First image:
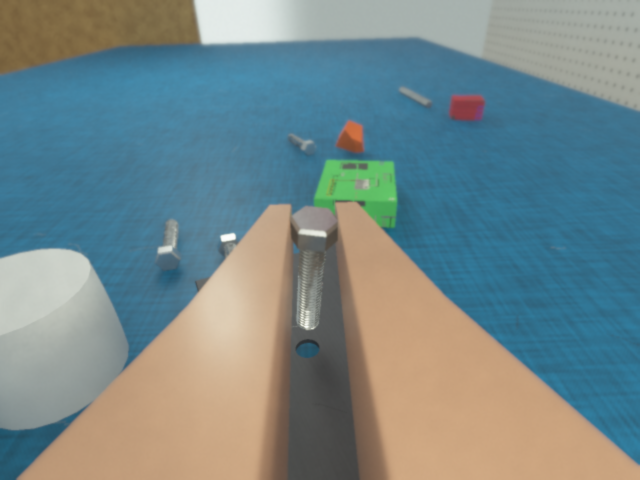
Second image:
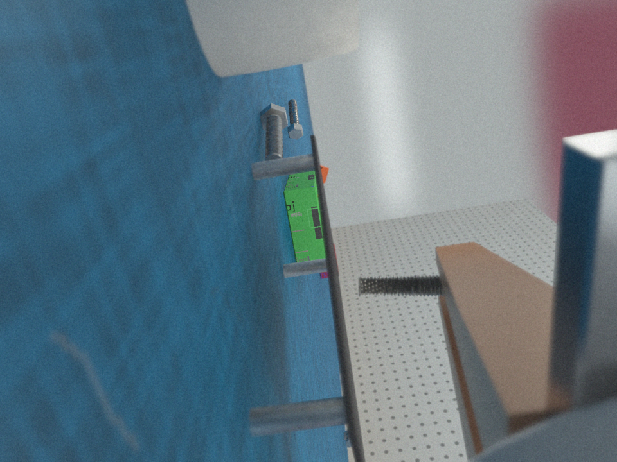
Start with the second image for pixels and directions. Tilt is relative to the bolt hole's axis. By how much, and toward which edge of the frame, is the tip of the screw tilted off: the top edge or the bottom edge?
8° toward the top edge
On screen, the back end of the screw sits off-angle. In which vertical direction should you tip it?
Up
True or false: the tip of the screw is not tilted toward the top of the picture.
False
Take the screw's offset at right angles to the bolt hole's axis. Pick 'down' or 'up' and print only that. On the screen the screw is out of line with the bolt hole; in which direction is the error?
up
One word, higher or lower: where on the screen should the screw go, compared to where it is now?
lower
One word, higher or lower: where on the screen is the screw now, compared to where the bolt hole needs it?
higher
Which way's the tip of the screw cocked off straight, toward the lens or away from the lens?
Away
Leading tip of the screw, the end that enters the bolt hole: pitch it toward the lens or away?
Toward the lens
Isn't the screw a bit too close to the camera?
No
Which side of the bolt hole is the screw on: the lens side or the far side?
the far side
